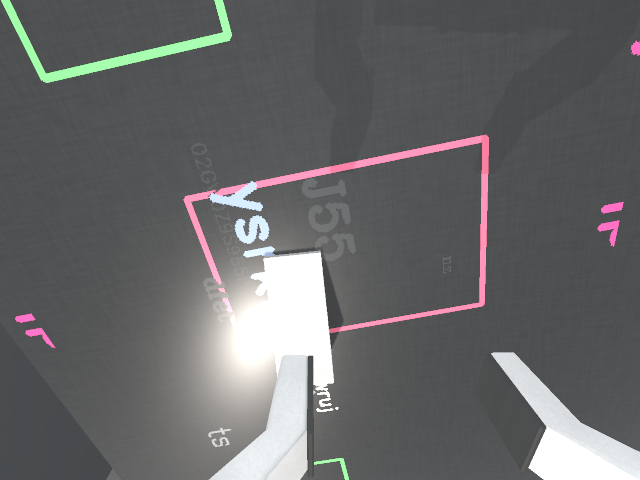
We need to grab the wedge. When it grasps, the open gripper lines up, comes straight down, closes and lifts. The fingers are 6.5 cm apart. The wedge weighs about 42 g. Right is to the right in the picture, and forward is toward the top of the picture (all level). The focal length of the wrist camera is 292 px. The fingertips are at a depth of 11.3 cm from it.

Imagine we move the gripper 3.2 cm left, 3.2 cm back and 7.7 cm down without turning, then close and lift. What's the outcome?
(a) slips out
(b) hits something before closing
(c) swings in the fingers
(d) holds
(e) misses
d

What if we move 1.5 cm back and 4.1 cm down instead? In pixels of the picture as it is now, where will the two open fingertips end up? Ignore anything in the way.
(313, 333) and (433, 332)

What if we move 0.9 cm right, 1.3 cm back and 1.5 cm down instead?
(332, 369) and (474, 367)

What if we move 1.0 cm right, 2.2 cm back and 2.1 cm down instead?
(334, 374) and (466, 372)
